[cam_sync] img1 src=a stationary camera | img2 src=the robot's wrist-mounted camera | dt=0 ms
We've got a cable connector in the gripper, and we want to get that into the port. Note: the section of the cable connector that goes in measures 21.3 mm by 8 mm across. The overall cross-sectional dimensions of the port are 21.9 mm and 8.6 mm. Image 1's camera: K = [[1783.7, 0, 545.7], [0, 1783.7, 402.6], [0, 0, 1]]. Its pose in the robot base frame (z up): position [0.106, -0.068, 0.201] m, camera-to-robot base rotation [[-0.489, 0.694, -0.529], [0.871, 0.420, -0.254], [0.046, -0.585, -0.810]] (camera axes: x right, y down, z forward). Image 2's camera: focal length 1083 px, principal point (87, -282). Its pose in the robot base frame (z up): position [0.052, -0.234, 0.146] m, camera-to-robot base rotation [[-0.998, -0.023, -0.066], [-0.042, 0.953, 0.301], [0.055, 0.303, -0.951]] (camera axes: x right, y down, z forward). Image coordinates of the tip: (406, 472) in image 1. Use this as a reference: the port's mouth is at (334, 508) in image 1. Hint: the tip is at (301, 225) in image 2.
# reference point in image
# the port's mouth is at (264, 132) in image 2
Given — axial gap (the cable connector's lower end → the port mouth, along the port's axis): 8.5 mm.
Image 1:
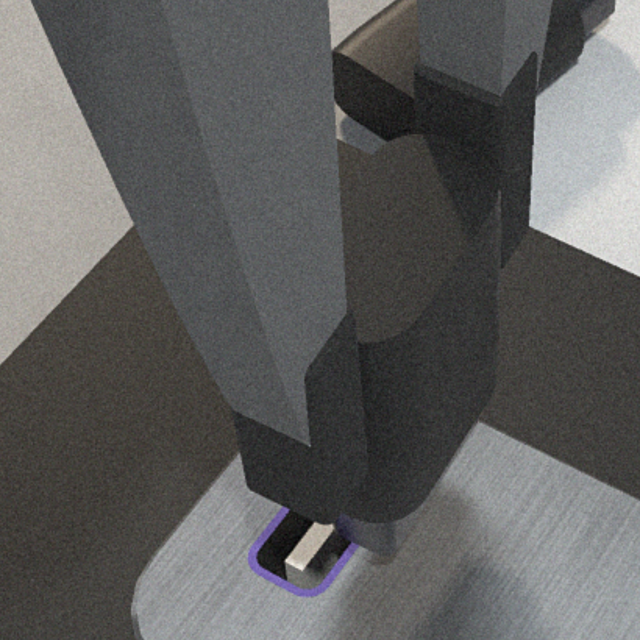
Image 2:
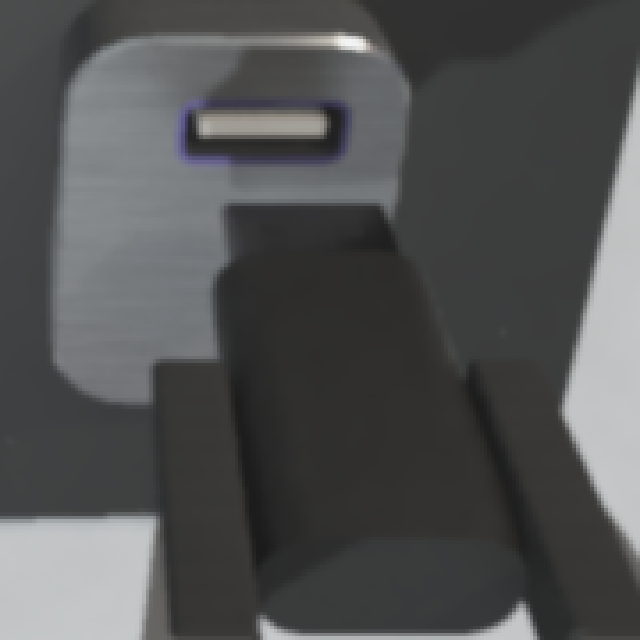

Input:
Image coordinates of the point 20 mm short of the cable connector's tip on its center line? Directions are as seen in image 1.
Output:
(401, 375)

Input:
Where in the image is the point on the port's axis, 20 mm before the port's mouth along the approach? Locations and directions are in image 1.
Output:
(325, 408)

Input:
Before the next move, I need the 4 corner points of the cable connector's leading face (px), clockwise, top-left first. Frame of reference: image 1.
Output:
(421, 388), (482, 416), (390, 562), (327, 531)

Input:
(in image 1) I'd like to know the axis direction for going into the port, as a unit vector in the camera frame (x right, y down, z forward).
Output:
[-0.05, 0.58, 0.81]

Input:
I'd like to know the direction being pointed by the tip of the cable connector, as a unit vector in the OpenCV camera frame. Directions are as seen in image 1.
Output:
[-0.04, 0.54, 0.84]

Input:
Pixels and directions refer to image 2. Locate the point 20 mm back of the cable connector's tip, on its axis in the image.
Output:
(334, 360)

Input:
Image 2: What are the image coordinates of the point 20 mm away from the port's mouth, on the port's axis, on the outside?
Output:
(299, 245)

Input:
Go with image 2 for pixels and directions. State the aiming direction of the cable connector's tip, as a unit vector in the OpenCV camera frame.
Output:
[0.00, -0.32, 0.95]

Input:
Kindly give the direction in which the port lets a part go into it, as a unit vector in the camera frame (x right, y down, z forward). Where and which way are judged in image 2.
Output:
[-0.06, -0.30, 0.95]

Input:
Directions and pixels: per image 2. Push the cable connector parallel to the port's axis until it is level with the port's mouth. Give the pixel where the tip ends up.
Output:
(286, 179)

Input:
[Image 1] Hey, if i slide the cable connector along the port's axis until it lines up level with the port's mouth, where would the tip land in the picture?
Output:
(408, 513)

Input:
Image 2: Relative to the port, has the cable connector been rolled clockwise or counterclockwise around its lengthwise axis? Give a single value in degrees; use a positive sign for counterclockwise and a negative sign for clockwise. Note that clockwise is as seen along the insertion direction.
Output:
2.4

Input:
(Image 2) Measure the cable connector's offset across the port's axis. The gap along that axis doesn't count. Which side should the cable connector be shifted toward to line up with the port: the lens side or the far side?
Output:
the lens side

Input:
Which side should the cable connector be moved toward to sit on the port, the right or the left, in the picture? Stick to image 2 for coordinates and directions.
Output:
left

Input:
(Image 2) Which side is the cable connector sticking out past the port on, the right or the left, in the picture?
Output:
right

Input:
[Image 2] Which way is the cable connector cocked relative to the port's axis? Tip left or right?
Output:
right

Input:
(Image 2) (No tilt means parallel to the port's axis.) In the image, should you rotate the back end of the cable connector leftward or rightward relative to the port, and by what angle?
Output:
Rightward, 3.4°

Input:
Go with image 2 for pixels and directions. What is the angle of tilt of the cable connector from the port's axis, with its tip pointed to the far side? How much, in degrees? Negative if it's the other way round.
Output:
-0.2

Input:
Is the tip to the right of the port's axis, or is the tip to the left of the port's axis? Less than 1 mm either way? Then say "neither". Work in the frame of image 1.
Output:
right

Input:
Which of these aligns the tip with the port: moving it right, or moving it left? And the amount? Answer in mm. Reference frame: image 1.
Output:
8.5 mm left
